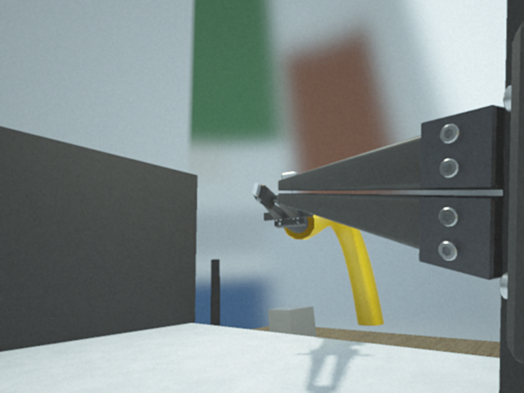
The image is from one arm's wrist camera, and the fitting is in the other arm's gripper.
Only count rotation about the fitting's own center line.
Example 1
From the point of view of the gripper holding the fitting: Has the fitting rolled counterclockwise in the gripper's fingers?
Yes
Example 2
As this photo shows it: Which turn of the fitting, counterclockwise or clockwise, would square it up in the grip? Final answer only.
Counterclockwise
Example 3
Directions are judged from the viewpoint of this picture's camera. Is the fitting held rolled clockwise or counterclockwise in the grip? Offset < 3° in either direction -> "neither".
Clockwise
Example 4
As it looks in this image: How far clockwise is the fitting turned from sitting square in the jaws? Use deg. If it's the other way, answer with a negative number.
17
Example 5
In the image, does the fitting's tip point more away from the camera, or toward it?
Toward
